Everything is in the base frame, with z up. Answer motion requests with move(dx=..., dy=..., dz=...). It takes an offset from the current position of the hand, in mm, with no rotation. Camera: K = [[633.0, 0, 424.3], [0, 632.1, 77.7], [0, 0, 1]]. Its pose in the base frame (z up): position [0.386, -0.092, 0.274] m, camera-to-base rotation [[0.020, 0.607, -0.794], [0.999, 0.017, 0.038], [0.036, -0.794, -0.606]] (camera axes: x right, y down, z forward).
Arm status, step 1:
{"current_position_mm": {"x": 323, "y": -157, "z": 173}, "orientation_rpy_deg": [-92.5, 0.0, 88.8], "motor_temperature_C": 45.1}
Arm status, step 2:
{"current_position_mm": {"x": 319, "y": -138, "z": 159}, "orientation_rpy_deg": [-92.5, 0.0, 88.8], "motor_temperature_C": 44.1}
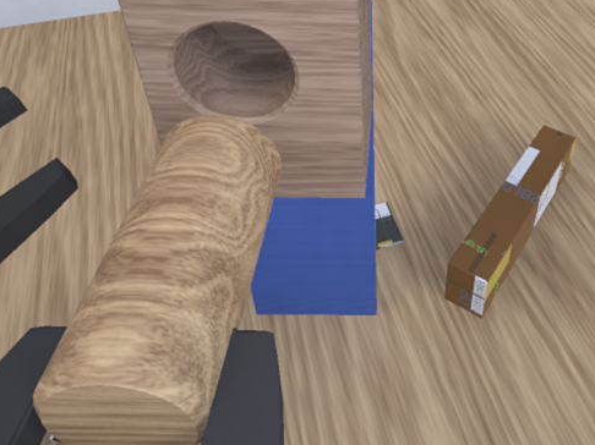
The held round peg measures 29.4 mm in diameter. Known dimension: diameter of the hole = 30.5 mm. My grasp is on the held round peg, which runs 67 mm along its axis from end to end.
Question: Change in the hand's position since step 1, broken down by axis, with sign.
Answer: {"x": -4, "y": 19, "z": -14}
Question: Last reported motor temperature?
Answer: 44.1 C
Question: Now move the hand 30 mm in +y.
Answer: move(dx=0, dy=30, dz=0)
